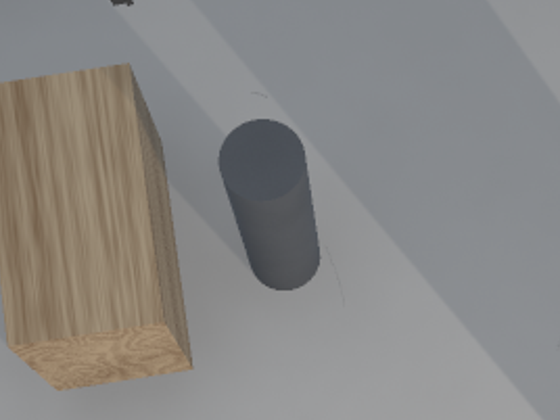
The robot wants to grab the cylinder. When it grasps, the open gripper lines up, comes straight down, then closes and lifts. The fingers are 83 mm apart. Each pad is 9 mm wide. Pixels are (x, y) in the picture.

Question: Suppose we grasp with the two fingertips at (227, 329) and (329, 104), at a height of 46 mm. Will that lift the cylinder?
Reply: Yes.
